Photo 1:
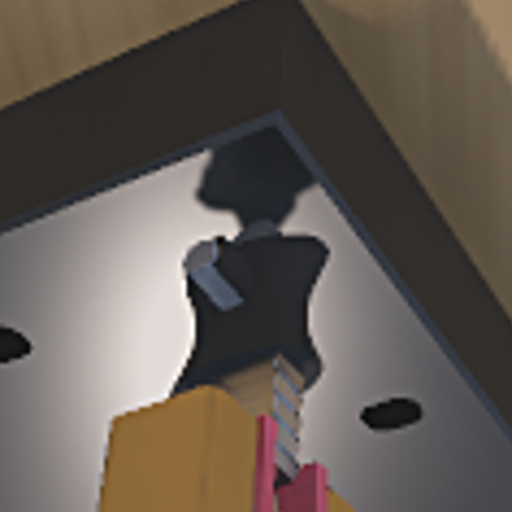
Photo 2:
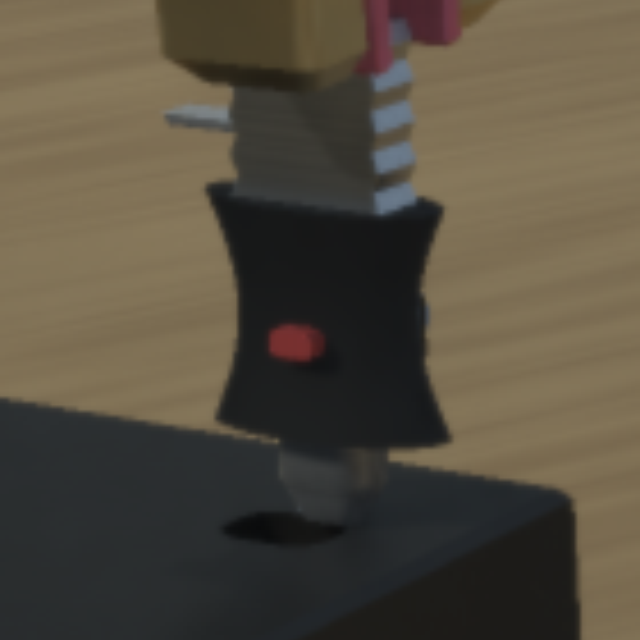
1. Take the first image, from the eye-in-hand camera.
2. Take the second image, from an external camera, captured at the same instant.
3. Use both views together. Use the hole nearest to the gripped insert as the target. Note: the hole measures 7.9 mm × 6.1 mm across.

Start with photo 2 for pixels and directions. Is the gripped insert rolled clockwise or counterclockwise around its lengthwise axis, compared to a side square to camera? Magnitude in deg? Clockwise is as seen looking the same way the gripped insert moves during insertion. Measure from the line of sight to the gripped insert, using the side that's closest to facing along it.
32 degrees clockwise
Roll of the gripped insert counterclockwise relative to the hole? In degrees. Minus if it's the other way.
3
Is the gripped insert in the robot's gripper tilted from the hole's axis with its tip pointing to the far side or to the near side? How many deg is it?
3 degrees to the near side
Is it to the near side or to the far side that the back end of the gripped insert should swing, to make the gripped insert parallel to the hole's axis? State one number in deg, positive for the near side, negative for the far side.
3
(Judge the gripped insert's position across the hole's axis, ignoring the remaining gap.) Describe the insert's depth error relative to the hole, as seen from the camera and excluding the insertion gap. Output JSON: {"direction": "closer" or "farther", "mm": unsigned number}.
{"direction": "farther", "mm": 1.2}
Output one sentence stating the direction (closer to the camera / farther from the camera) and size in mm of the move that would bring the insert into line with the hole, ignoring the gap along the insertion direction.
Move it 1.2 mm closer to the camera.
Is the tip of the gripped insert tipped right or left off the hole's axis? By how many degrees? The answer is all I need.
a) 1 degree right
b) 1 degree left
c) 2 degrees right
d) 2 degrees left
d
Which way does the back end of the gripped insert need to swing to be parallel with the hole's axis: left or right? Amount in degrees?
2 degrees left
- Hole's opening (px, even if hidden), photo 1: x=257, y=253
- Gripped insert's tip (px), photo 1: x=260, y=232
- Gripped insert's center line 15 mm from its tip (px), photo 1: x=249, y=336
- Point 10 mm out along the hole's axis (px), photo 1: x=253, y=324
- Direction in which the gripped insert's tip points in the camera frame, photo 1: [0.01, -0.62, 0.78]
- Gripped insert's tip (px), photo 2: x=335, y=517
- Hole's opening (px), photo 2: x=284, y=528
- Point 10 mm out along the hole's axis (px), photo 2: x=273, y=381
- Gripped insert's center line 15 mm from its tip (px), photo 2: x=327, y=292
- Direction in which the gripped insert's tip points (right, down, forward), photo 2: [-0.04, 0.92, 0.38]
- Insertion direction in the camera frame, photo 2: [-0.02, 0.90, 0.43]
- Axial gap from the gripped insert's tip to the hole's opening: 0.2 mm
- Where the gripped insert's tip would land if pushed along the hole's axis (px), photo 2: x=336, y=520
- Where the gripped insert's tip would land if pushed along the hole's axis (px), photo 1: x=260, y=231
